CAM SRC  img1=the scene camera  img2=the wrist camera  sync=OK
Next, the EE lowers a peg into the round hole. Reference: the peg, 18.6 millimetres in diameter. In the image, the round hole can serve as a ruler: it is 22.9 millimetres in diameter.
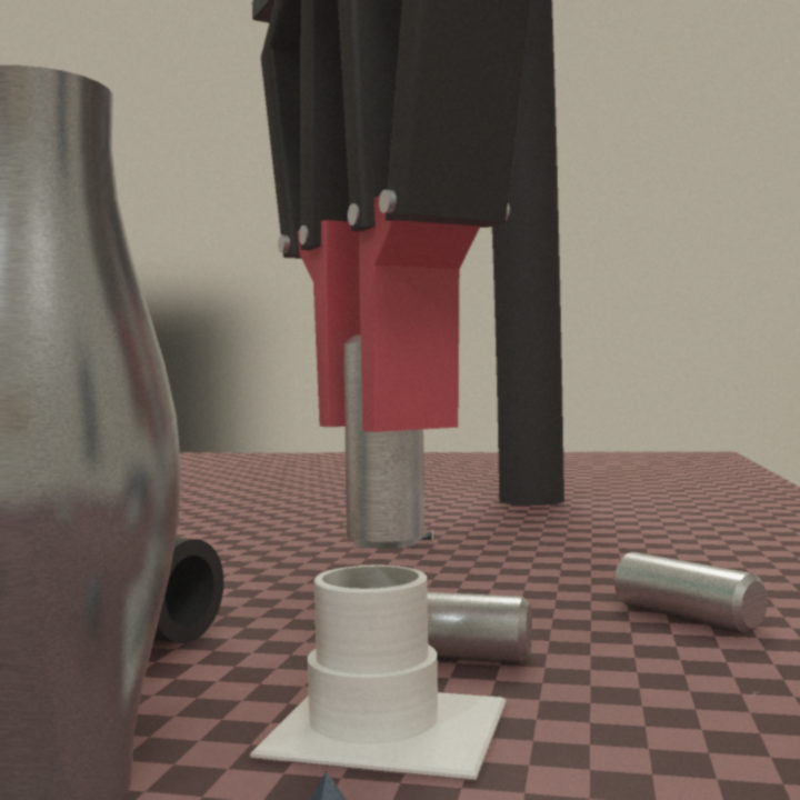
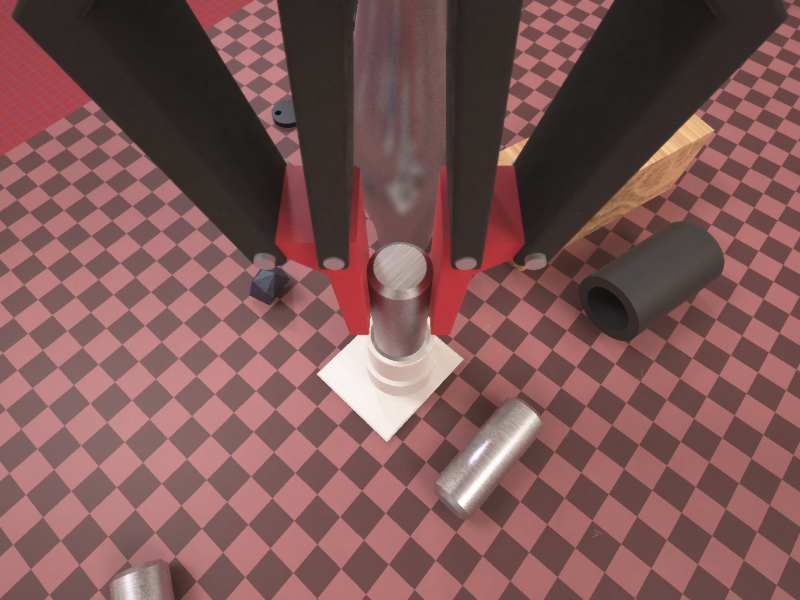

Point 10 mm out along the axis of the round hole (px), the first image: (369, 534)
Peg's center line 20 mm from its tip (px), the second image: (399, 311)

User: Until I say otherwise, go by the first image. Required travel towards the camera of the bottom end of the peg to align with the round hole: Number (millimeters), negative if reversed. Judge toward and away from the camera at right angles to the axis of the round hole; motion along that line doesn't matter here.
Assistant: +1.7
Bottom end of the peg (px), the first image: (385, 542)

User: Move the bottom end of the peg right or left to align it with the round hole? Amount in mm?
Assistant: 3.8 mm left

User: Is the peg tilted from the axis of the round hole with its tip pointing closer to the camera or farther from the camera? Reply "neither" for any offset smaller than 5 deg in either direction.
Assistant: neither
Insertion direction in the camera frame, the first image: [0.02, 1.00, 0.03]
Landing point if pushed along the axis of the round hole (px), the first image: (386, 574)
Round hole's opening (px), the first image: (370, 576)
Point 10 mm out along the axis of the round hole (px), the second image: (400, 322)
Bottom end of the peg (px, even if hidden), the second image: (399, 335)
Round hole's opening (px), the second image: (400, 333)
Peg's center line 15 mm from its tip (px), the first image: (384, 479)
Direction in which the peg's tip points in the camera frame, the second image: [0.00, 0.45, 0.89]
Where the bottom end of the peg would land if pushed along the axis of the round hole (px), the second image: (399, 343)

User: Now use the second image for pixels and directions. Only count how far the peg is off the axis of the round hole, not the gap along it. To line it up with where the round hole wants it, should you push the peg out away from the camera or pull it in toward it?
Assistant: Push out

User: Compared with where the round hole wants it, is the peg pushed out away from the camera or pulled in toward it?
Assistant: Pulled in

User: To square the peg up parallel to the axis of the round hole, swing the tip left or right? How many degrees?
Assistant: 0 deg
